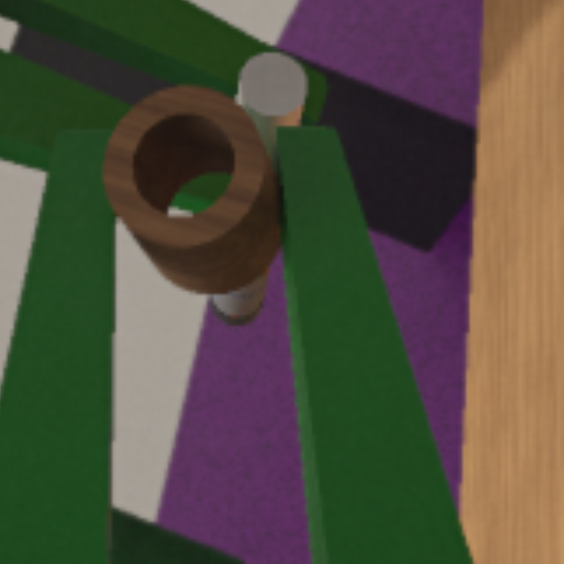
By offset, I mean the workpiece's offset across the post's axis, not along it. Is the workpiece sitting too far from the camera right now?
No
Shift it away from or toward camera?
Away
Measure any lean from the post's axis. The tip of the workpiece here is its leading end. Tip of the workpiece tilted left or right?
Right
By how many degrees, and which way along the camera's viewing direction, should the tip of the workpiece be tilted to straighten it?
3° toward the camera
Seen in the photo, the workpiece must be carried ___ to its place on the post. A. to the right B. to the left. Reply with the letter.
A
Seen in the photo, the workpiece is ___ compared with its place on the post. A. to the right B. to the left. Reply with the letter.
B
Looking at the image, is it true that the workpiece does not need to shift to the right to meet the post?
No
